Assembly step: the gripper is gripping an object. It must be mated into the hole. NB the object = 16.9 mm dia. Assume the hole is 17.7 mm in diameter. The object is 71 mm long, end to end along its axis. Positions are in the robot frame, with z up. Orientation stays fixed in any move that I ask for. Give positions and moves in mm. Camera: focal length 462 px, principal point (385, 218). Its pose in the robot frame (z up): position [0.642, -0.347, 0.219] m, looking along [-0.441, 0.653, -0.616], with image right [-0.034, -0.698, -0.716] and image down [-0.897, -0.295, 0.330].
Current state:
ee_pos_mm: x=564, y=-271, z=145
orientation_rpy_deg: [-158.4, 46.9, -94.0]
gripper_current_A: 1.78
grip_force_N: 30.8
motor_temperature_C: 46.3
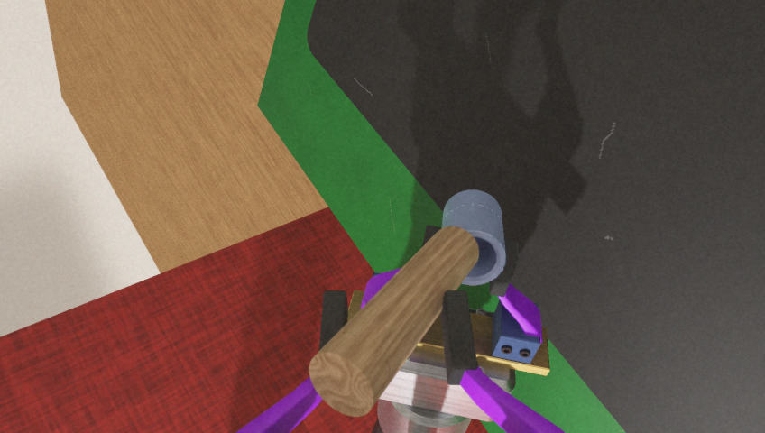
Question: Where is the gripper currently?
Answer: x=564, y=-271, z=145

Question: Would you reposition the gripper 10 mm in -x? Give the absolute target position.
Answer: x=554, y=-271, z=145

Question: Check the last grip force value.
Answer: 30.8 N
